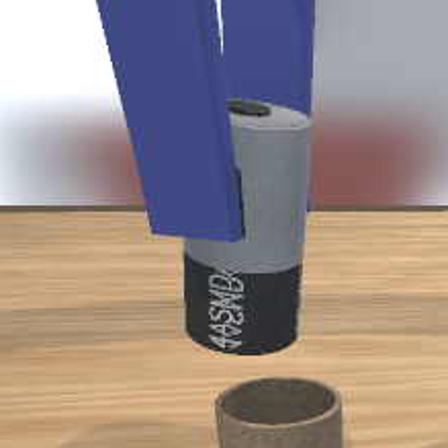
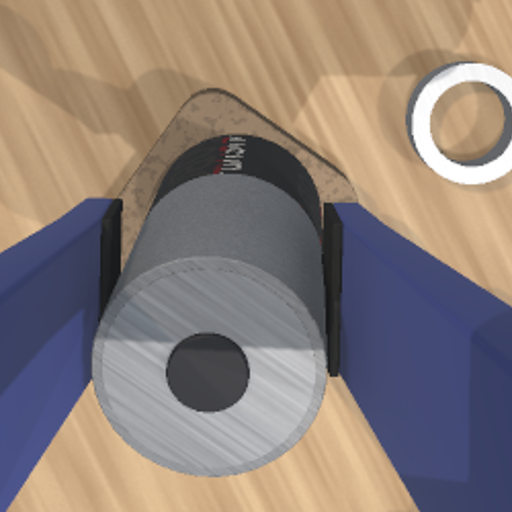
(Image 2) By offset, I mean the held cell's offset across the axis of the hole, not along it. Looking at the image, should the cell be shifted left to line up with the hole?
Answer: Yes
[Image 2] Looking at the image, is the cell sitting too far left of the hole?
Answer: No
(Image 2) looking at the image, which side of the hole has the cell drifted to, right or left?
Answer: right
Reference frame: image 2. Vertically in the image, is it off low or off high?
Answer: High
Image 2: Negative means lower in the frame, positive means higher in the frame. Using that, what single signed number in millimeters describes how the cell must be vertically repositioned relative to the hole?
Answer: -11.8 mm
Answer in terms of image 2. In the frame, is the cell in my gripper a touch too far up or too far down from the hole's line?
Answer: up
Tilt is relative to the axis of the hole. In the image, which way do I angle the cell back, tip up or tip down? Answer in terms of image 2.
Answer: Tip down
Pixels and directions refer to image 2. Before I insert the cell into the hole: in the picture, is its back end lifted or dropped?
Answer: Dropped
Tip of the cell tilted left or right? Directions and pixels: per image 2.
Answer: Right
